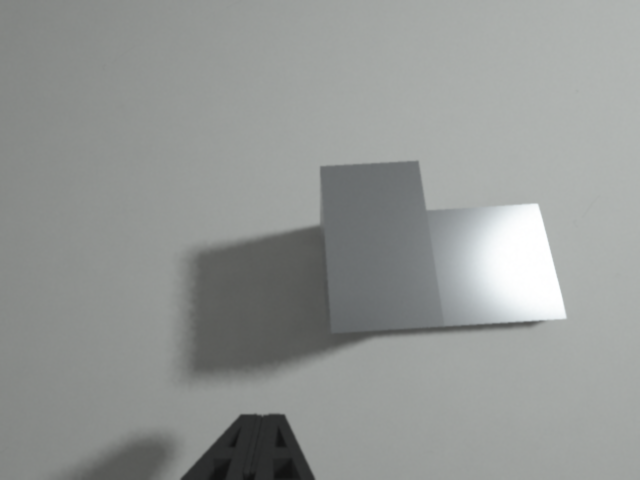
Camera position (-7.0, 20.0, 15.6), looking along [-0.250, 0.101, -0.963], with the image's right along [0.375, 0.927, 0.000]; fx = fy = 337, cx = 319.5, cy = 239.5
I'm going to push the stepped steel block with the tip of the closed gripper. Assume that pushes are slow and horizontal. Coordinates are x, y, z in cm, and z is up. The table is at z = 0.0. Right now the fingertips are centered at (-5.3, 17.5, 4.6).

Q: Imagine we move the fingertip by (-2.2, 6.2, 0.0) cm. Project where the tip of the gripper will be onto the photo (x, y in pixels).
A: (418, 275)

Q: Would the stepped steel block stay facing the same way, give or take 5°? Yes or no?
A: Yes
